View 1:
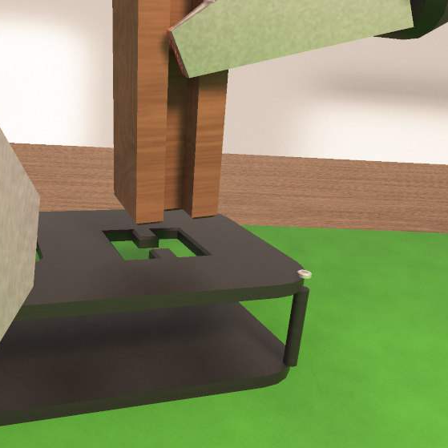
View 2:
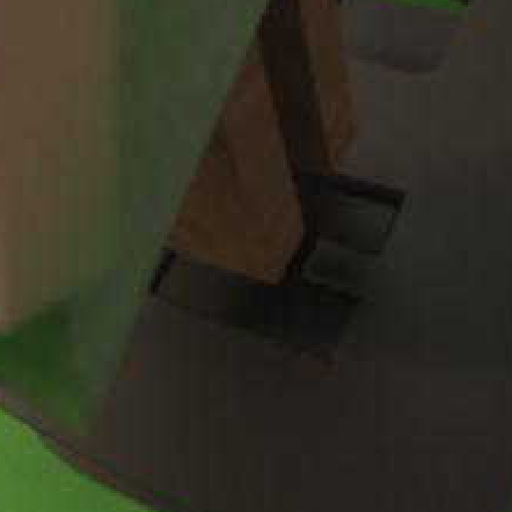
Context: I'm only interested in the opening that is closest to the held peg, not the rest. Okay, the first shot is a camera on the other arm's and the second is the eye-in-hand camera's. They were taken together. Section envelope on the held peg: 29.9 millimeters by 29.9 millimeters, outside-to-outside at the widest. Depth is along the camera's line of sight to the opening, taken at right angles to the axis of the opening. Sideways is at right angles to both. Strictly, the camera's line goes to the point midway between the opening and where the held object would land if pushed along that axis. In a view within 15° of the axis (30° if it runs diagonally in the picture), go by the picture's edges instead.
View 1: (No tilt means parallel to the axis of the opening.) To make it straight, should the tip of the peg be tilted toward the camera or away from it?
The tip should be tilted 6° toward the camera.
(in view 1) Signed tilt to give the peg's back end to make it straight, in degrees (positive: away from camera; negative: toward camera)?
+6°
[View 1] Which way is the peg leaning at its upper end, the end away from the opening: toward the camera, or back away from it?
Toward the camera
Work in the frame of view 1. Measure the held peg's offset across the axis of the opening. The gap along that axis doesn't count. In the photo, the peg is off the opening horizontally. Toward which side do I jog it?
The left side
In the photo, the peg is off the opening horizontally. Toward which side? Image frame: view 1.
The right side
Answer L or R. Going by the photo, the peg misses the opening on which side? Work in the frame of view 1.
R
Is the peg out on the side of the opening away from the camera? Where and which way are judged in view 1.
No
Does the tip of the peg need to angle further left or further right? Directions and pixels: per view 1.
Further left
